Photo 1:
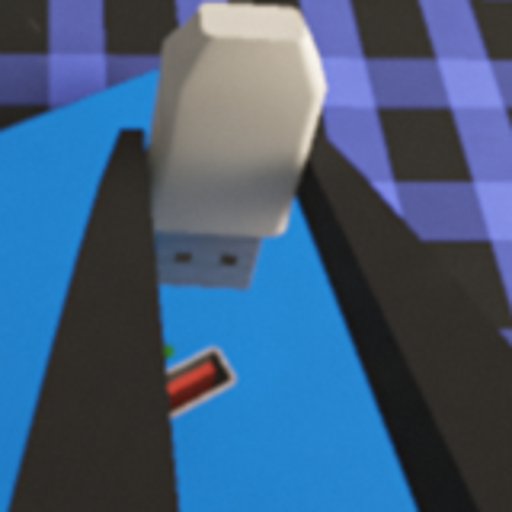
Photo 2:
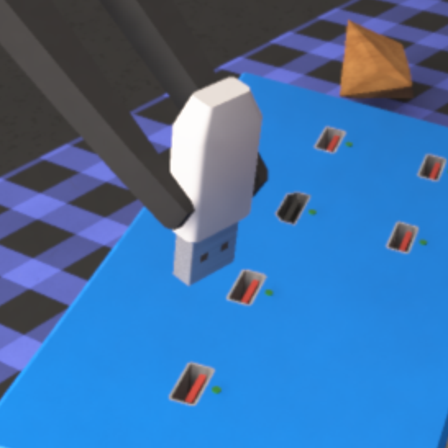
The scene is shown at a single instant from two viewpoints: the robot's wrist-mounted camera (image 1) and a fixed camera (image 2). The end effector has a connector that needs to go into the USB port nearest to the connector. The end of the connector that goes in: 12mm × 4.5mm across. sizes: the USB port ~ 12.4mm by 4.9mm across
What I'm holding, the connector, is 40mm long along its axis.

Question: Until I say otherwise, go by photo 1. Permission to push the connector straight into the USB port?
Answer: No. Tilt the connector's tail end 4° left and 5° toward the camera, pivoting on its tip. Twist it 27° counterclockwise, as seen from its tail end. Then guide it straight in.
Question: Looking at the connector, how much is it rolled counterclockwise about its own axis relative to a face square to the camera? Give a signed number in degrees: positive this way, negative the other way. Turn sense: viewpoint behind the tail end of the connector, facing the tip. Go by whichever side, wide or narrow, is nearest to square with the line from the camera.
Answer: 15
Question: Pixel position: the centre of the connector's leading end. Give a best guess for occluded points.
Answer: (197, 271)
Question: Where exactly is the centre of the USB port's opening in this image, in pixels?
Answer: (186, 384)
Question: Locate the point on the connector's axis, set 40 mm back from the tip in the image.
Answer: (252, 22)
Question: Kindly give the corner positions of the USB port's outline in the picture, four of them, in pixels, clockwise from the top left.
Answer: (138, 389), (214, 349), (233, 379), (156, 422)
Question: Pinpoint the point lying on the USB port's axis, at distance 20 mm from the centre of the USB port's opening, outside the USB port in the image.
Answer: (194, 310)
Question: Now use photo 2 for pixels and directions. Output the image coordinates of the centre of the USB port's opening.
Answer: (192, 383)
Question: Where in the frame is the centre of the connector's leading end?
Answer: (203, 268)
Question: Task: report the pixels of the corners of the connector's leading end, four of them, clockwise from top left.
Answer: (172, 274), (218, 250), (234, 262), (188, 287)
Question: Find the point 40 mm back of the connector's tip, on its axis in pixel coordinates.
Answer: (221, 92)
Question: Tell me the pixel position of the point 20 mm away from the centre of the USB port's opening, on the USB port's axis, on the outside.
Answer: (199, 305)
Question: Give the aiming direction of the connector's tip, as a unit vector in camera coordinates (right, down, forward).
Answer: [-0.20, 0.67, 0.72]
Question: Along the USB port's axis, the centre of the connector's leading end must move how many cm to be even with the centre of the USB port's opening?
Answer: 2.9 cm
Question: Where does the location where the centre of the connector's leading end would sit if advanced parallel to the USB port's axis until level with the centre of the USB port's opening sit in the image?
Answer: (192, 383)
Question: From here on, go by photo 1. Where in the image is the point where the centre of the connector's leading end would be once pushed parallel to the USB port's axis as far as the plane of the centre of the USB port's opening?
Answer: (186, 384)
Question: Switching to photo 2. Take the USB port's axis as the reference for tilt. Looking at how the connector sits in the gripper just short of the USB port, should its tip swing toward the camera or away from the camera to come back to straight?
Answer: Its tip should swing 6° toward the camera.
